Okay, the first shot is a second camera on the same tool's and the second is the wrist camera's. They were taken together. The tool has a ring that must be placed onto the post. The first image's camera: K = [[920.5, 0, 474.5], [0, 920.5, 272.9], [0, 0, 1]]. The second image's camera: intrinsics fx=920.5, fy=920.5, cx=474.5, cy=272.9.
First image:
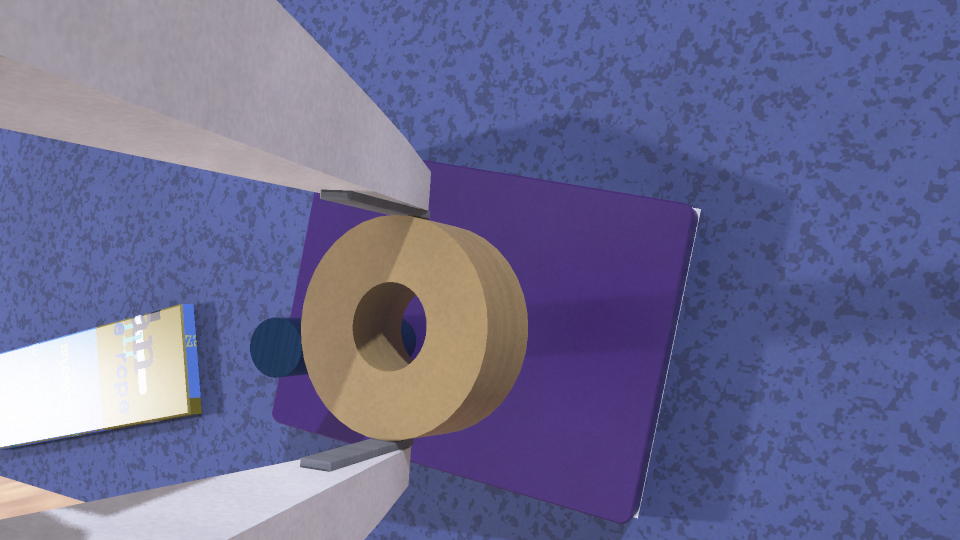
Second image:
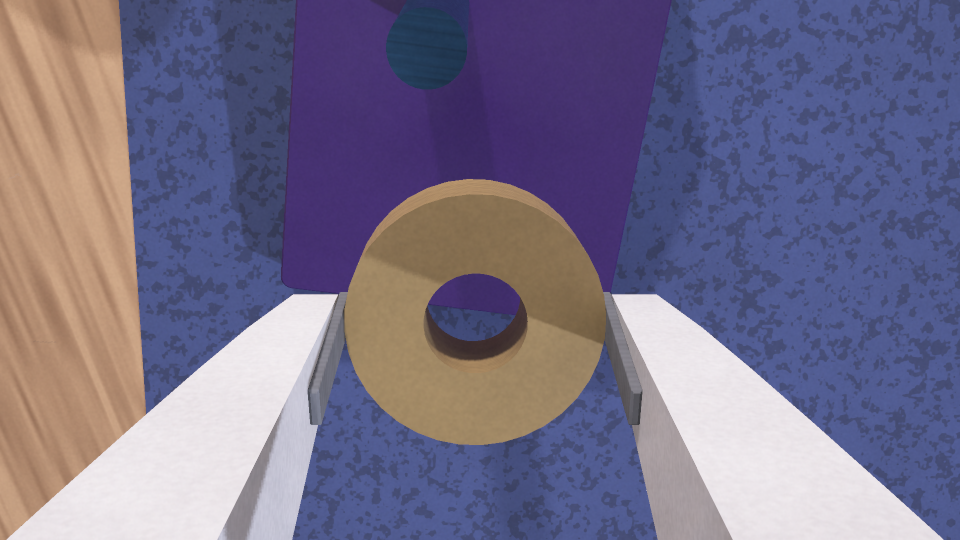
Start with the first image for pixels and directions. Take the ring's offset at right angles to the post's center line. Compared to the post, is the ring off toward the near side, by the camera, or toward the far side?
Toward the near side, 36 mm.

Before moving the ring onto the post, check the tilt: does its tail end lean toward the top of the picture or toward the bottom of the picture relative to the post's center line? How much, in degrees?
up, 3°

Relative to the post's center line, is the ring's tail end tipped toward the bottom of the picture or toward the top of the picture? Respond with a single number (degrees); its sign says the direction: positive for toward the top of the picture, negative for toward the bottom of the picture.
3

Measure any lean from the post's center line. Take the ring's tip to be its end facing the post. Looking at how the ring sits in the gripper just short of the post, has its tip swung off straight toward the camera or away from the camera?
Its tip has swung 9° toward the camera.

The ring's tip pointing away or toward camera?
toward
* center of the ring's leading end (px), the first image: [435, 328]
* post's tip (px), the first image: [275, 347]
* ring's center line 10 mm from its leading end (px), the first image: [402, 327]
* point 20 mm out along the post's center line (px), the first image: [209, 351]
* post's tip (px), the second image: [426, 49]
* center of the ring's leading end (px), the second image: [473, 296]
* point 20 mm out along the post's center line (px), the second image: [418, 76]
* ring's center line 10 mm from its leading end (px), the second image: [474, 315]
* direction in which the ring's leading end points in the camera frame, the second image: [-0.02, -0.24, 0.97]
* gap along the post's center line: 6 mm
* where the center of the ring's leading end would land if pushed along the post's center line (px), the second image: [473, 279]
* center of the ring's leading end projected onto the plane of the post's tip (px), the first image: [449, 328]

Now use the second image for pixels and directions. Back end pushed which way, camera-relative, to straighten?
Away from the camera.
